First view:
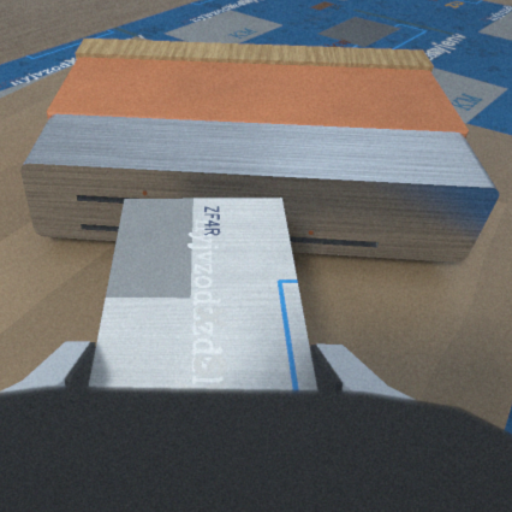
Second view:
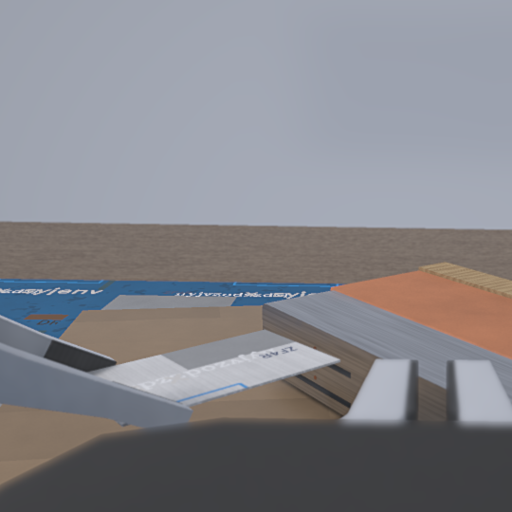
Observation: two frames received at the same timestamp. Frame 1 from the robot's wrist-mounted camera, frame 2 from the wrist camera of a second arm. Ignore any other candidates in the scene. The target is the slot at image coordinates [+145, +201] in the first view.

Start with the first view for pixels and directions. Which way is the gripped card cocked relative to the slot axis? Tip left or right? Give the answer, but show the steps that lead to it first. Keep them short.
Tip at (202, 199)
50 mm back along its center line: (201, 302)
If it were straight, that would be at (193, 302)
The difference has a component of 8.8 px right
At about 3.61 px/mm, that's 8.8 / 3.61 = 2.4 mm
Its tail end leans asin(2.4 / 50) = 3° that way, so its tip points left
=> Left

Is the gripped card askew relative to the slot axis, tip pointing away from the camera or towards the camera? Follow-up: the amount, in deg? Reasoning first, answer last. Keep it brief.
If it were straight, the gripped card would be seen about 34° from end-on
It's seen about 34° from end-on
Its tail end leans 34 - 34 = 0°
=> 0 degrees

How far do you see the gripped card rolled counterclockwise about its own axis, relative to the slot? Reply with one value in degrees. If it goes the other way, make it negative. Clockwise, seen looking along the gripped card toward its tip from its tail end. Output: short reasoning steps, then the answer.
Across its tip, its midline runs from (128, 199) to (277, 198)
Matched to the slot, that would run from (128, 197) to (277, 201)
So it's rolled about 2° counterclockwise
=> 2

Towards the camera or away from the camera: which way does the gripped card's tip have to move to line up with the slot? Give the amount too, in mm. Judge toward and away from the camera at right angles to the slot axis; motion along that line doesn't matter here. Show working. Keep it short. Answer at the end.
The first view: tip at (202, 199), slot at (145, 201)
The second view: tip at (300, 344), slot at (315, 356)
Let g be the gap along the axis, d the offset away from the first view's camera, and s the offset to the right in the first view
s ≈ 20.8 mm
In the first view it looks -5.5 mm out along the axis: 0.58 g + 0.81 d - 0.07 s = -5.5
In the second view it looks 4.7 mm out along the axis: 0.86 g + 0.27 d - 0.43 s = 4.7
Solving: g = 22.5 mm, d = -21.1 mm
=> 21.1 mm away

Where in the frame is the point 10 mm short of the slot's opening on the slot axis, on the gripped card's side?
(141, 216)

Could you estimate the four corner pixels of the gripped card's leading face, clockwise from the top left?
(128, 198), (277, 197), (277, 199), (128, 200)

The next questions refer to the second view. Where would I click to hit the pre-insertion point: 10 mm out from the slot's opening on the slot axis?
(296, 361)

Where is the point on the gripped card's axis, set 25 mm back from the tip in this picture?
(248, 358)

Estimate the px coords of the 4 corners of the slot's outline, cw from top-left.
(283, 337), (350, 372), (350, 378), (284, 343)

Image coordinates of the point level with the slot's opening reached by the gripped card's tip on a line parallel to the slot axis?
(344, 333)

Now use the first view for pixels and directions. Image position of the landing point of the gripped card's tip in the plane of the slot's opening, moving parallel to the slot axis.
(205, 164)

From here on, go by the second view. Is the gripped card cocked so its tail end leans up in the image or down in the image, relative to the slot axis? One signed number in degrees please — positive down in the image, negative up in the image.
1

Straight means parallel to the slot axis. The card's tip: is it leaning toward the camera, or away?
away

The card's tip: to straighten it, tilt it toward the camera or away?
Toward, by 3°.

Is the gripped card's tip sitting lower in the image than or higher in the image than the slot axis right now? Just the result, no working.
Higher

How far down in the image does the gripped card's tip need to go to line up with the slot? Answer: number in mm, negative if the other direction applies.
6.9
